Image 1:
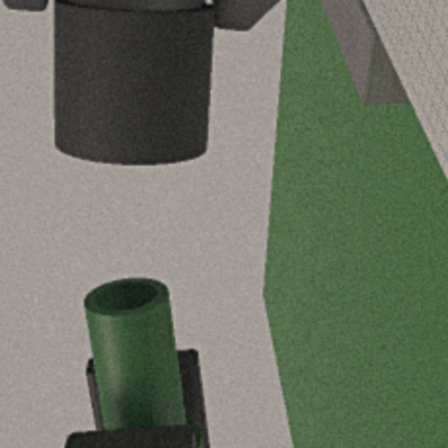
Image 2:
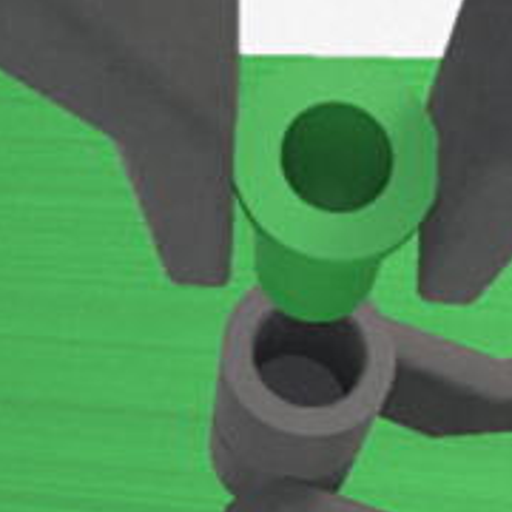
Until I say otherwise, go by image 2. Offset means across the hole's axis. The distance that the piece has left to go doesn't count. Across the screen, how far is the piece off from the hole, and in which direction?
1.7 mm to the left
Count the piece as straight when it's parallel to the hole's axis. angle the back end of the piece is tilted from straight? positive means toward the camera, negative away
+9°
